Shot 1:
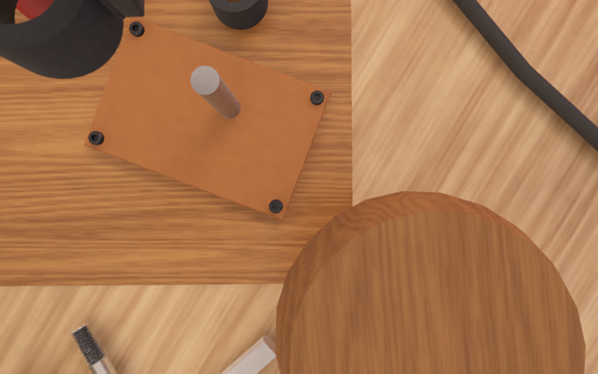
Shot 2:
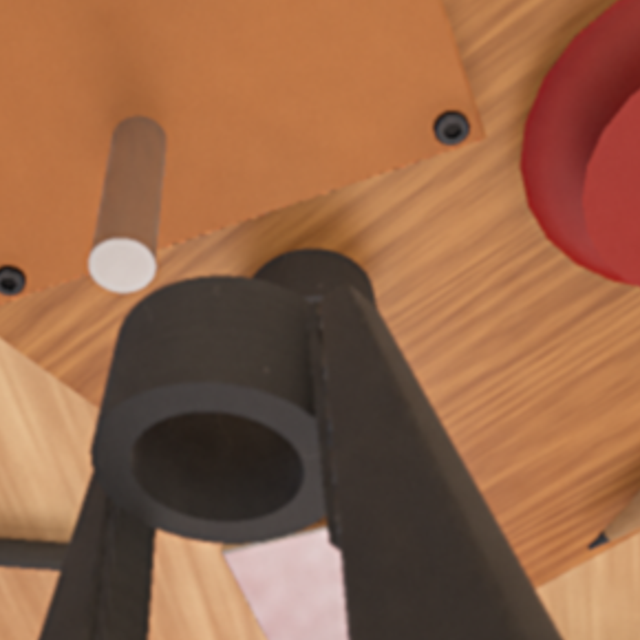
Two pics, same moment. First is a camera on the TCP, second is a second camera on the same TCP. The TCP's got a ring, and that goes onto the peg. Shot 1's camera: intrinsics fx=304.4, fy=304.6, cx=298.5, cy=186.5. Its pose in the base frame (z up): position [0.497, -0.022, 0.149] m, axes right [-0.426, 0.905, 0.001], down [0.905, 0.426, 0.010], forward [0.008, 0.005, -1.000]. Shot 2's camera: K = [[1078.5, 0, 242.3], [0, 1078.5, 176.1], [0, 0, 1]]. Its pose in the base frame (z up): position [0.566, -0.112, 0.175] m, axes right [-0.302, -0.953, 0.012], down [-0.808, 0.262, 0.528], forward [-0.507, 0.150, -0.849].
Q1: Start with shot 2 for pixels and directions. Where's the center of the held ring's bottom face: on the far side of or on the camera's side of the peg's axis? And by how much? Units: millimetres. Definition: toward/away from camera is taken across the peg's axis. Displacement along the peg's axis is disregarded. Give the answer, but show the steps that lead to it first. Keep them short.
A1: Shot 2: leading end at (230, 358), peg at (122, 266)
Shot 1: leading end at (60, 19), peg at (204, 80)
Let g be the gap along the axis, d the offset away from shot 2's camera, and s the offset to the right in shot 2
s ≈ 15.1 mm
In shot 2 it looks 9.0 mm out along the axis: 0.6 g + 0.8 d - 0.06 s = 9.0
In shot 1 it looks -15.0 mm across the axis (right is positive): 1.0 d = -15.0
Solving: g = 36.5 mm, d = -15.0 mm
Answer: 15.0 mm to the camera's side

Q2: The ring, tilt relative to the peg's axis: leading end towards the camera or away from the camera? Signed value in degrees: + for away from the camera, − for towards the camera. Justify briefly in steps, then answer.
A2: If it were straight, the ring would be seen about 41° from end-on
It's seen about 47° from end-on
Its rear end leans 47 - 41 = 6° away from the camera, so its leading end points towards the camera
Answer: -6

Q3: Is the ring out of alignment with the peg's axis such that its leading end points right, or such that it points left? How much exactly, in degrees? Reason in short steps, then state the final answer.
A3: Leading end at (230, 358)
10 mm back along its center line: (222, 426)
If it were straight, that would be at (230, 420)
The difference has a component of 7.9 px left
At about 9.17 px/mm, that's 7.9 / 9.17 = 0.9 mm
Its rear end leans asin(0.9 / 10) = 5° that way, so its leading end points right
Answer: 5° right
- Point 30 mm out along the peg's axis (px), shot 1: (167, 38)
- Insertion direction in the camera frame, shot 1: [0.00, -0.01, 1.00]
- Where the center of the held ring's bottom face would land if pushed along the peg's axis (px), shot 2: (229, 189)
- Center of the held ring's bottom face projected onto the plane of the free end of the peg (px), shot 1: (143, 76)

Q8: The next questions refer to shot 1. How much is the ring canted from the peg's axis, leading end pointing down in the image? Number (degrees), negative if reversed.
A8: 0

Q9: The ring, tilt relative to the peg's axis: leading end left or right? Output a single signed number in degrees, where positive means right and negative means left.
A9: -8

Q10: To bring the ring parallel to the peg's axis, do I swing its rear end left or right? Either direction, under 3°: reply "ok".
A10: Left
